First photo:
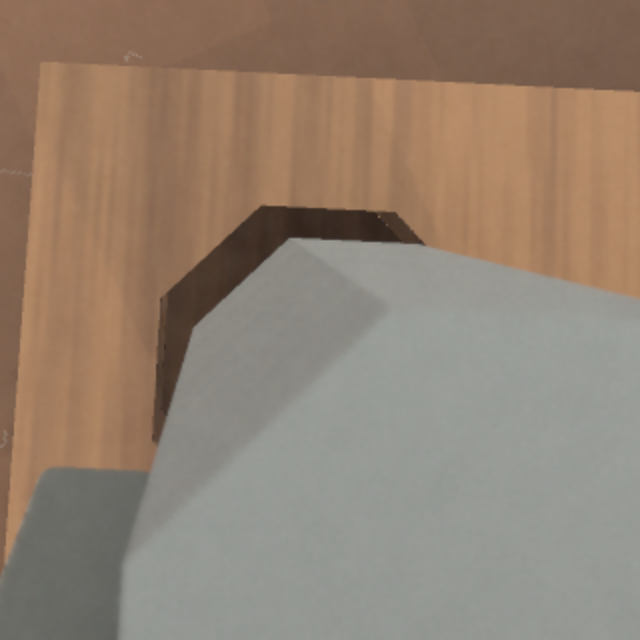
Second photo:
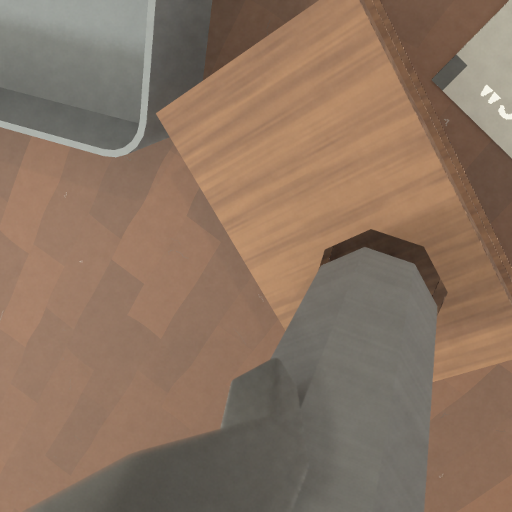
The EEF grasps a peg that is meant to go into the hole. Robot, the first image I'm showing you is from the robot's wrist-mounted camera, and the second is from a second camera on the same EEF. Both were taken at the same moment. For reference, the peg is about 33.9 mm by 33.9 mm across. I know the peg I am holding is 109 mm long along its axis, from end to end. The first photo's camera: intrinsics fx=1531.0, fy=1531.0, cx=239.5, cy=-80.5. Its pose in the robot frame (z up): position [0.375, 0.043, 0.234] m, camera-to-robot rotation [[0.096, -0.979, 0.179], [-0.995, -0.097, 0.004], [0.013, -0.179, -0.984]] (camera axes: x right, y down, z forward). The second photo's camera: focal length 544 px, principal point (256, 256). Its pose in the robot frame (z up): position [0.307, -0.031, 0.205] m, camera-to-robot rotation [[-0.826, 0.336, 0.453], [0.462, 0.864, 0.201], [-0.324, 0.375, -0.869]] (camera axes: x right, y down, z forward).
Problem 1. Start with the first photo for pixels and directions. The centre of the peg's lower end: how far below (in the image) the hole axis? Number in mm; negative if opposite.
+1.1
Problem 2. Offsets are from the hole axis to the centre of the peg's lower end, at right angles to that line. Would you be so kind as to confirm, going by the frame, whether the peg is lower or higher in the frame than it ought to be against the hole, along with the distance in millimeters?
Lower, 1.1 mm
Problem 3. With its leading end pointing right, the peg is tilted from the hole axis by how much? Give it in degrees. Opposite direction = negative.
0
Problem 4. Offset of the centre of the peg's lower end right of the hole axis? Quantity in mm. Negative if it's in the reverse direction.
+1.9
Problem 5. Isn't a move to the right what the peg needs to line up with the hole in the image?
No
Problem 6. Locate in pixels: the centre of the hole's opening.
(322, 377)
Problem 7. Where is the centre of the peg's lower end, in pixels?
(348, 402)
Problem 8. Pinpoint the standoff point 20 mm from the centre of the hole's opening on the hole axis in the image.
(334, 399)
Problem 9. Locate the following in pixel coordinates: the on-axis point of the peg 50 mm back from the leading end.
(397, 489)
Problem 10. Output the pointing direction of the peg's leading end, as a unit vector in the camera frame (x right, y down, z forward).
[-0.01, 0.18, 0.98]
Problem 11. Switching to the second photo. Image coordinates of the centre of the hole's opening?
(376, 292)
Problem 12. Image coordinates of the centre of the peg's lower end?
(370, 306)
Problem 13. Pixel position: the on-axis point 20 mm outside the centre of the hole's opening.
(367, 323)
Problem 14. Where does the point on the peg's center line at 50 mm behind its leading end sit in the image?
(337, 417)
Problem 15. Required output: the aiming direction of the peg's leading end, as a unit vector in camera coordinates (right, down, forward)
[0.32, -0.38, 0.87]
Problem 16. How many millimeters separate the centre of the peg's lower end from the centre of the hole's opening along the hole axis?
13.7 mm
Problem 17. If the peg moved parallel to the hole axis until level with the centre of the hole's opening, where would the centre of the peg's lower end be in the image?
(376, 286)
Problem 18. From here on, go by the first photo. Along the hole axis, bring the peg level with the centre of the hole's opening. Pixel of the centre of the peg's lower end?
(338, 386)
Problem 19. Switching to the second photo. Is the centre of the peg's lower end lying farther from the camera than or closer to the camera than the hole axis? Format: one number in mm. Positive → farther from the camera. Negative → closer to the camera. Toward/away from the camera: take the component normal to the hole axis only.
-2.1
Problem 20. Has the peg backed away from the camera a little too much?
No
